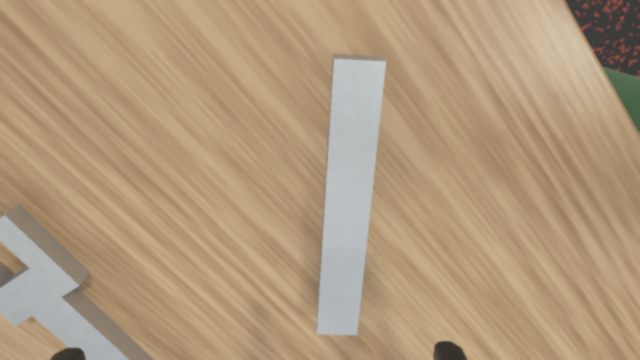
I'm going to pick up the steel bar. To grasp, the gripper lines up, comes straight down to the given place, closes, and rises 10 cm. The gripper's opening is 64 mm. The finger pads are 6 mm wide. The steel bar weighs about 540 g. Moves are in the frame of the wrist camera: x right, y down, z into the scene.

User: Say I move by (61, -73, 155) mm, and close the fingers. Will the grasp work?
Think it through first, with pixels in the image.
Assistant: Open fingertips: (354, 101) and (477, 100)
Their height above the table: 6 mm
Way in: a finger hits the steel bar at (355, 110).
Answer: No

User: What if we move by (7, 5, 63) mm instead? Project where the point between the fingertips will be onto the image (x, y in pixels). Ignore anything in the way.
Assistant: (306, 295)

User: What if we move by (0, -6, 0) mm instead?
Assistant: (260, 323)
